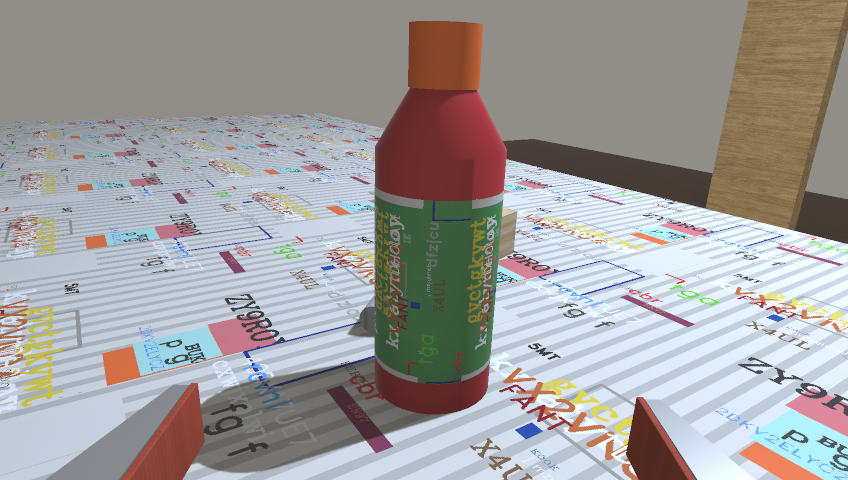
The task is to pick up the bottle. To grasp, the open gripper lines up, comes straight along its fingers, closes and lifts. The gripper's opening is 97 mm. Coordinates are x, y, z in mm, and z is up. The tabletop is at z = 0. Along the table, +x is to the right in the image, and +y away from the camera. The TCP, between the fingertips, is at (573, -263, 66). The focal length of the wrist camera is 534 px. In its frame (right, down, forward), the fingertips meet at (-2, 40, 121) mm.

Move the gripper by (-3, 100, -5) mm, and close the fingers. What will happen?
A finger catches its edge, and pushes it aside.
